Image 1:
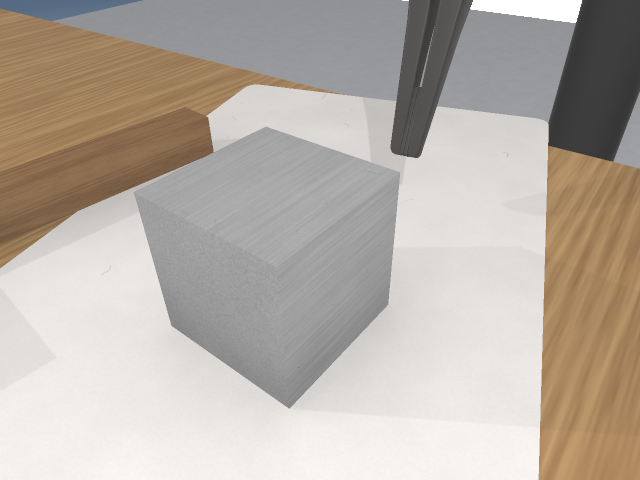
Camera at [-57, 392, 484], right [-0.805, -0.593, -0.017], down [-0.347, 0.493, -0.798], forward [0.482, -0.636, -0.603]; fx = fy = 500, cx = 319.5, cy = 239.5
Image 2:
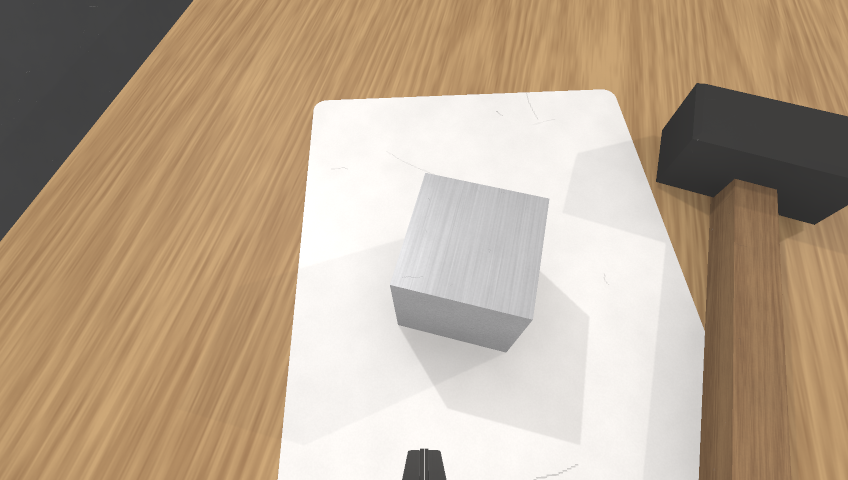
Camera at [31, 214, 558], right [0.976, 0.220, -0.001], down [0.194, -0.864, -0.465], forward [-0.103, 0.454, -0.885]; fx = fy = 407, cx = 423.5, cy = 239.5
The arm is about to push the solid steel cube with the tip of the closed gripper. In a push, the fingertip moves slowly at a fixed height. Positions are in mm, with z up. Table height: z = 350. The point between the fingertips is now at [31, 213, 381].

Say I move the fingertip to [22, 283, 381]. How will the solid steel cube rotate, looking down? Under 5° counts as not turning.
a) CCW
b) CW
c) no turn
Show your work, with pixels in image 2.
The push goes from [424, 457] to [439, 285].
In image 2, it goes mostly up.
The center of mass is at [467, 266].
The push's line passes left of the center of mass.
Pushing up, left of the center of mass, turns it clockwise.
Answer: b
